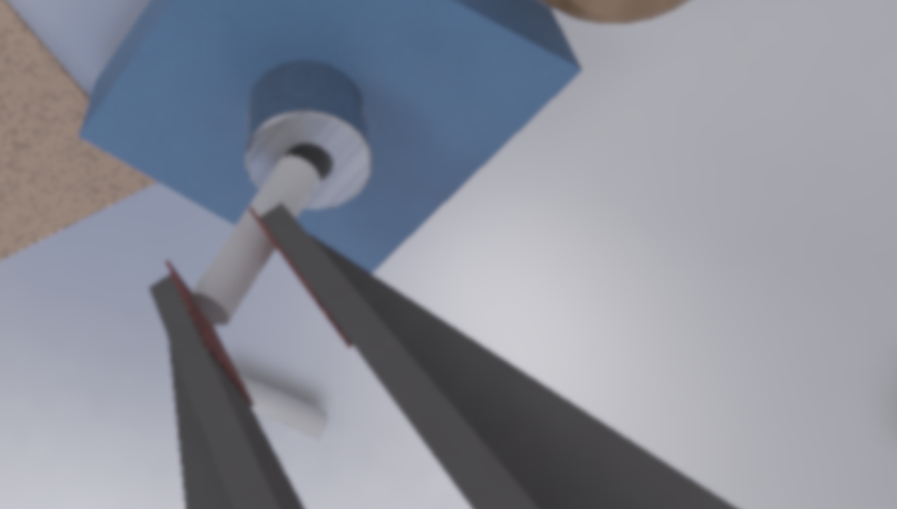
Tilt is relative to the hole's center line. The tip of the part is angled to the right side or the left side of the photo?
It is angled to the right side.
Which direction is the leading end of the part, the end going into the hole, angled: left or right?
right
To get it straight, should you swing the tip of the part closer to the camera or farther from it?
farther
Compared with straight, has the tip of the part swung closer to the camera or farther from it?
closer
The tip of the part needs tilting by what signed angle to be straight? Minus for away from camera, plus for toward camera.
-11°
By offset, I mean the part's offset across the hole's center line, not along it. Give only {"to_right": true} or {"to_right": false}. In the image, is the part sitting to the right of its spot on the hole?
{"to_right": false}
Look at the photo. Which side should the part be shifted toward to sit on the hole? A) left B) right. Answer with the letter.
B
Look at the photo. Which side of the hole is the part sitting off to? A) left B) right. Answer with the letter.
A
